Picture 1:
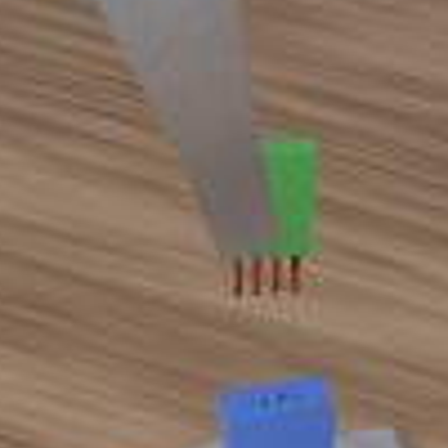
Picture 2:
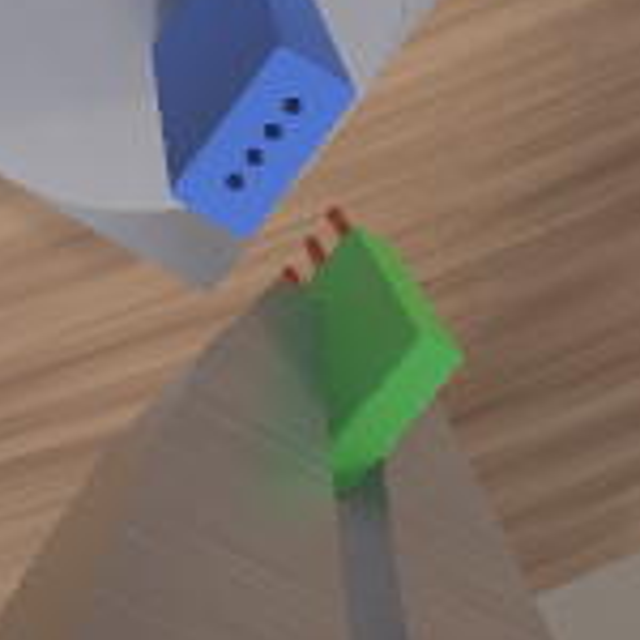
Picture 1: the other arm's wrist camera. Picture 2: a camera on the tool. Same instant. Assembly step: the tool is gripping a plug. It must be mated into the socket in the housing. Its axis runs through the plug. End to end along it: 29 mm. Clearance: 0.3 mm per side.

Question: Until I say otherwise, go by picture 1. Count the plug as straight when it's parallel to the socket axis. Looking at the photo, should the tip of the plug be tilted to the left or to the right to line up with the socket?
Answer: To the right.

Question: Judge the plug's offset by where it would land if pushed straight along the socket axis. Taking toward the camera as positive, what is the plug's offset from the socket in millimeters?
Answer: 1.0 mm

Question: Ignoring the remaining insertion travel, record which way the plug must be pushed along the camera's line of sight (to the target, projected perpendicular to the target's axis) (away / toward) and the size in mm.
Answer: Away, 1.0 mm
